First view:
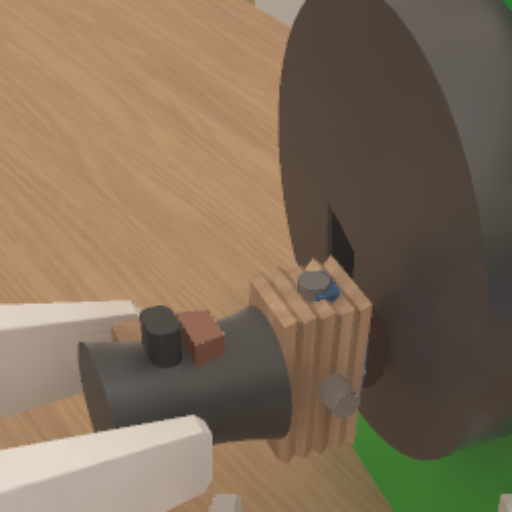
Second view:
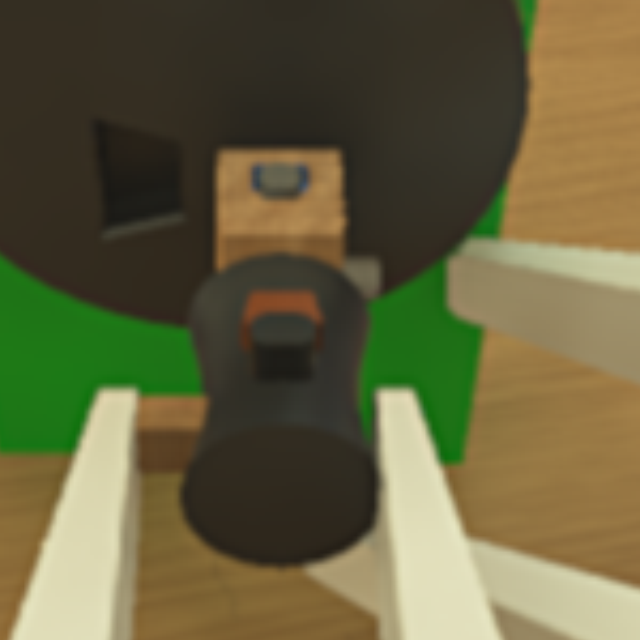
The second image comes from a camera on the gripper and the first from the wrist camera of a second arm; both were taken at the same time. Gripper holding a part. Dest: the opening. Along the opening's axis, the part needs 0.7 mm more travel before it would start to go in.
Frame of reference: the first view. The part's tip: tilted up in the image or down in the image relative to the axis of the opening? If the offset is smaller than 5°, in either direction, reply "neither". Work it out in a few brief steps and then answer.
Tip at (377, 345)
30 mm back along its center line: (208, 387)
If it were straight, that would be at (206, 392)
The difference has a component of 5.3 px up in the image
At about 6.46 px/mm, that's 5.3 / 6.46 = 0.8 mm
Its tail end leans asin(0.8 / 30) = 2° that way, so its tip points down in the image
=> neither
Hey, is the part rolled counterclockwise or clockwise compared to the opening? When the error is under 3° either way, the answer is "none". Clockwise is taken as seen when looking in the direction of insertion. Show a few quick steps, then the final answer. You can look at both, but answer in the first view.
Across its tip, its midline runs from (373, 372) to (381, 317)
Matched to the opening, that would run from (373, 372) to (381, 317)
So it's rolled about 0°
=> none
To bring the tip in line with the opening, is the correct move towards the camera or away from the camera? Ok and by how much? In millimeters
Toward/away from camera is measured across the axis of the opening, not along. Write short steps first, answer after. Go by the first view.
The first view: tip at (377, 345), opening at (339, 265)
The second view: tip at (277, 216), opening at (139, 181)
Let g be the gap along the axis, d the offset away from the first view's camera, and s the offset downward in the first view
s ≈ 14.7 mm
In the first view it looks -3.1 mm out along the axis: 0.93 g + 0.36 d - 0.02 s = -3.1
In the second view it looks 17.7 mm across the axis (right is positive): -0.64 d + 0.76 s = 17.7
Solving: g = 0.9 mm, d = -10.2 mm
=> away, 10.2 mm
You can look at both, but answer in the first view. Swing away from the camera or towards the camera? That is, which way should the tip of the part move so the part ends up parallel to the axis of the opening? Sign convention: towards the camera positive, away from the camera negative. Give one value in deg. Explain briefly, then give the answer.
Tip at (377, 345)
30 mm back along its center line: (208, 387)
If it were straight, that would be at (206, 392)
The difference has a component of 2.7 px towards the camera
At about 1.28 px/mm, that's 2.7 / 1.28 = 2.1 mm
Its tail end leans asin(2.1 / 30) = 4° that way, so its tip points away from the camera
=> 4
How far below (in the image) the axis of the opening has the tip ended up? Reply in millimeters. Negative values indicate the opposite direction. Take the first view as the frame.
14.7
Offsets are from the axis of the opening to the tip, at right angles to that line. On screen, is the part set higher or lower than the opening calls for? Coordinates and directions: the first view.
lower
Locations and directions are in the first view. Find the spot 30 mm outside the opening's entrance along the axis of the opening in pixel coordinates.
(174, 305)
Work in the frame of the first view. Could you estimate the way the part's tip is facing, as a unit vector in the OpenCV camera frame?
[0.88, -0.27, 0.40]
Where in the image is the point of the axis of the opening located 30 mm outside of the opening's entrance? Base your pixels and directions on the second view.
(114, 358)
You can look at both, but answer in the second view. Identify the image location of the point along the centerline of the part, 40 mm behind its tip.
(281, 450)
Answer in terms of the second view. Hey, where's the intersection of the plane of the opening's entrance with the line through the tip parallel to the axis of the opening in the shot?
(277, 212)
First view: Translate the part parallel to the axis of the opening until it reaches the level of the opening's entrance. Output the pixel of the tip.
(381, 344)
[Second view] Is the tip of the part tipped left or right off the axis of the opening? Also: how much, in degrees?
left, 2°
